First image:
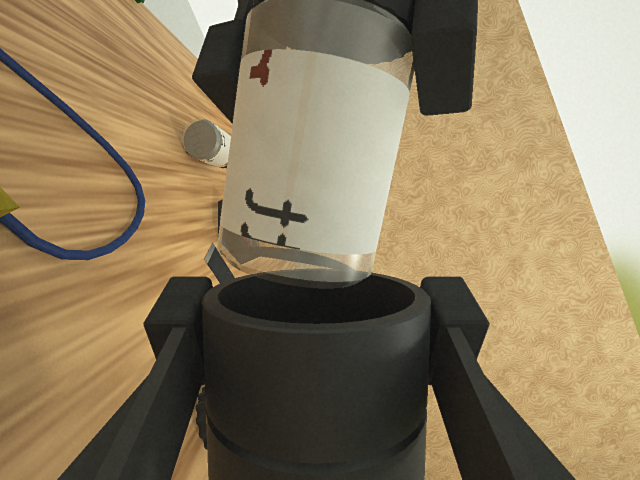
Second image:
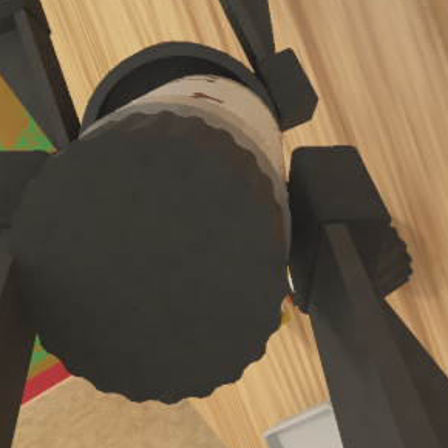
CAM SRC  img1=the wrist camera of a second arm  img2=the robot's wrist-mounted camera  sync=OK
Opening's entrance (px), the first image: (316, 289)
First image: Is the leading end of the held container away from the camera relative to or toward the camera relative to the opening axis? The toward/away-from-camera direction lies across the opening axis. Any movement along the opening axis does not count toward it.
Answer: Away
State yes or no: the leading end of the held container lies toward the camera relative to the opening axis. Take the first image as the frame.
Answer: No
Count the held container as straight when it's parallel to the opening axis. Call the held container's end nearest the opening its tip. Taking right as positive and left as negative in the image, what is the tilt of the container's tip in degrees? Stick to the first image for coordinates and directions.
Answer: -10.0°
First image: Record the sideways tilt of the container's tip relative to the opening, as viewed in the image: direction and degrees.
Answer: Left, 10.0°
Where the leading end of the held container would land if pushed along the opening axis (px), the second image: (203, 144)
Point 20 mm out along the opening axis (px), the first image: (316, 197)
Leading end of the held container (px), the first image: (294, 264)
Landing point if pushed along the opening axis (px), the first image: (294, 287)
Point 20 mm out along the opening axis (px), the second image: (182, 166)
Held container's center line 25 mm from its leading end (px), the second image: (187, 181)
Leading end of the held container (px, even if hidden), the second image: (205, 149)
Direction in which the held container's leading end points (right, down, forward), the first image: [-0.18, 0.97, 0.17]
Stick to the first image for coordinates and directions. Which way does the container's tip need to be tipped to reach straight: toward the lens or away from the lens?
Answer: Toward the lens, by 4.2°.
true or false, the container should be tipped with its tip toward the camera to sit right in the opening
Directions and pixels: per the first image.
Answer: true
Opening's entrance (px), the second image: (180, 144)
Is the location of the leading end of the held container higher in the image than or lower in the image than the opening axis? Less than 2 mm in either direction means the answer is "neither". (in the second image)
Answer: neither
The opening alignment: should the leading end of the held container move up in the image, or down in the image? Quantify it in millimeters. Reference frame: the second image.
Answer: Down, 0.1 mm
